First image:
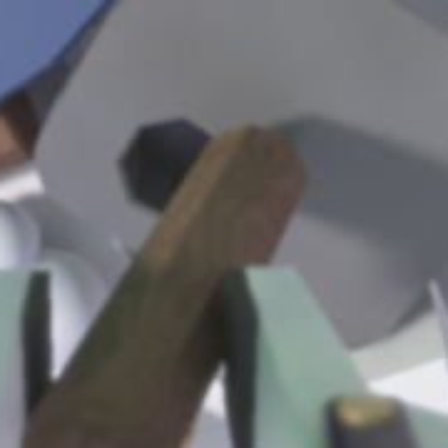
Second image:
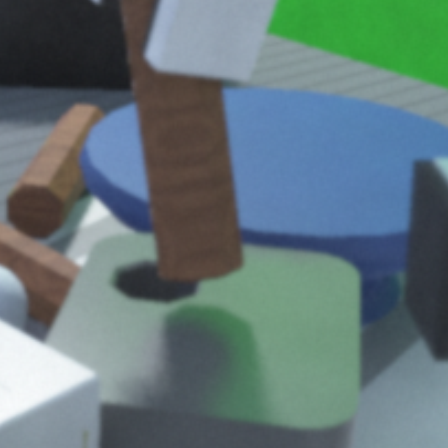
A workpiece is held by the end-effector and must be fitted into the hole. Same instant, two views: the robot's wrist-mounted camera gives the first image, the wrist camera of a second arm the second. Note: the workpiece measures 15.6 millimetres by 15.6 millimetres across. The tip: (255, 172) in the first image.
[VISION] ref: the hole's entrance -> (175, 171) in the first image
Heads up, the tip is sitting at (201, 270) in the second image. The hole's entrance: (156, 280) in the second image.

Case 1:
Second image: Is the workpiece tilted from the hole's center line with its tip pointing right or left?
right
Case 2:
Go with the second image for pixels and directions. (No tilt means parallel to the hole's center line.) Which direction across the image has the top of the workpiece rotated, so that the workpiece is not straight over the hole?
Left
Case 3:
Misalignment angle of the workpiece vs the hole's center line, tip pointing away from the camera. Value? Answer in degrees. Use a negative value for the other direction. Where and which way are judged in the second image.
-11
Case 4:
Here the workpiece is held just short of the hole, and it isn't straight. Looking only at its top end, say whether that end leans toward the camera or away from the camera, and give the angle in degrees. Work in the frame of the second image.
Away from the camera, 11°
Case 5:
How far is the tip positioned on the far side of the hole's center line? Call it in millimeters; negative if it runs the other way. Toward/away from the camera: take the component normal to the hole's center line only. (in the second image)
-10.0
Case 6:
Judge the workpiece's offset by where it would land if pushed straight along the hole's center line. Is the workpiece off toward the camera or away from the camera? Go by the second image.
toward the camera
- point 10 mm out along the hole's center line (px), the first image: (170, 198)
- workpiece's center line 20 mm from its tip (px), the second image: (187, 164)
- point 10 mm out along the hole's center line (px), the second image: (158, 233)
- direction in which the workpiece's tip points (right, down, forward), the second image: [0.14, 0.97, 0.19]
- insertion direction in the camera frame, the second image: [-0.04, 0.92, 0.38]
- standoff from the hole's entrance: 7.6 mm
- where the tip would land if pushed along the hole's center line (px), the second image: (198, 307)
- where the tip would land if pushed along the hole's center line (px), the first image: (256, 152)
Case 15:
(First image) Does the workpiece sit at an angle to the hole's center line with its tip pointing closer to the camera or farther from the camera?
closer
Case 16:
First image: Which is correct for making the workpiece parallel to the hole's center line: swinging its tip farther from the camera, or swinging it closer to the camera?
farther
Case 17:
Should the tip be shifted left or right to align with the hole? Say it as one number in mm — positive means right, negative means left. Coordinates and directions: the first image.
-12.3
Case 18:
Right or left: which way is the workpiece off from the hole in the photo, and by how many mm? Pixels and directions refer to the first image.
Right, 12.3 mm
